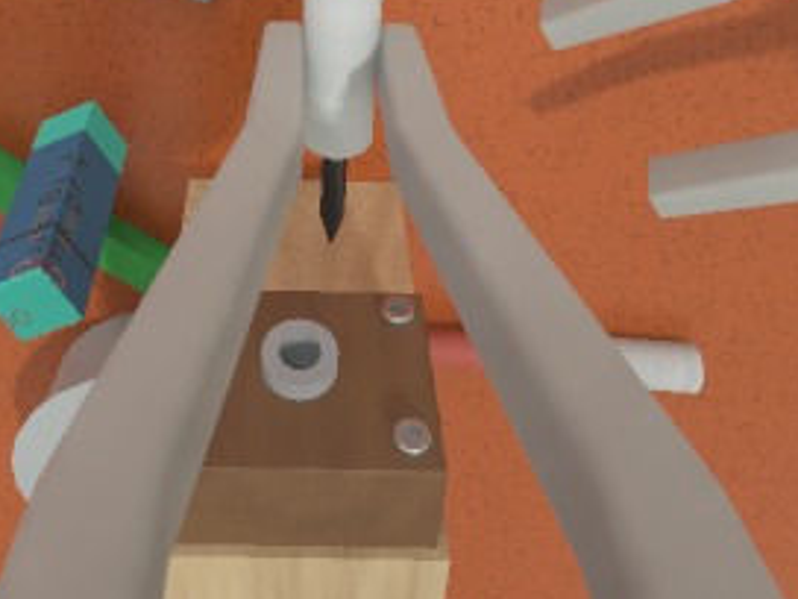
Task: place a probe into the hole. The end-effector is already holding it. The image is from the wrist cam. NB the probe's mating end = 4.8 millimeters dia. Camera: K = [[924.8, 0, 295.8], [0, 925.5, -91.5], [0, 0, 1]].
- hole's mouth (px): [299, 351]
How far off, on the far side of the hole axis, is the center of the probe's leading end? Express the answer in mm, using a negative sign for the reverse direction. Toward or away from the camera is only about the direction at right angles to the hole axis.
21
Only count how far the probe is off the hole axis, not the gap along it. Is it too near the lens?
No
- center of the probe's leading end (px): [330, 241]
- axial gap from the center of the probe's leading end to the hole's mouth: 6 mm
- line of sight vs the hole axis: 38°
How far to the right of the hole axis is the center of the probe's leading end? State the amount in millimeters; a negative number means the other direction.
5
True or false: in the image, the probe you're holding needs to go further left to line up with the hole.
True
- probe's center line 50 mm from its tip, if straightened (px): [341, 29]
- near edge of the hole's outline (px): [298, 370]
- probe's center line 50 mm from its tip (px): [341, 29]
